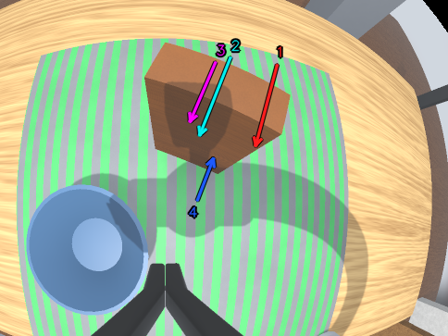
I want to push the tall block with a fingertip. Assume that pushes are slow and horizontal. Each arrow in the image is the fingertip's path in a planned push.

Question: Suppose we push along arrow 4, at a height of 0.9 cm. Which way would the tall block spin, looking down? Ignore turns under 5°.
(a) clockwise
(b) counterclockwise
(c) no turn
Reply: b
